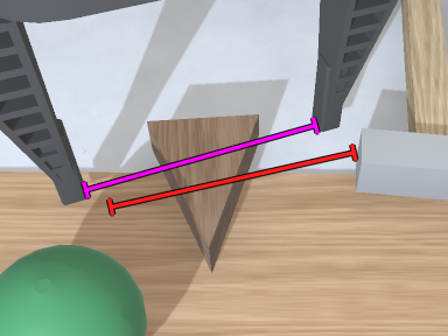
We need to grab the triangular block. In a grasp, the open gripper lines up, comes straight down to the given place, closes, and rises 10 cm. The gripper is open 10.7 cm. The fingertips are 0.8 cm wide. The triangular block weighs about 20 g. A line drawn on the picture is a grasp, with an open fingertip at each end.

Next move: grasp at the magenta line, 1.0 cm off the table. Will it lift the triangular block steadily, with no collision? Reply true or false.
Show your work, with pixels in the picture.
Open fingertips: (85, 190) and (315, 125)
Way in: clear.
The fingers overlap it by 0.9 cm from their tips.
Width at the pads: 4.3 cm
Once gripped, the pads press on it about 20° from head-on.
Weight: about 20 g
Center of mass: (206, 170), 0.9 cm horizontally from the middle of where it's gripped
The pads can hold that.
Answer: true
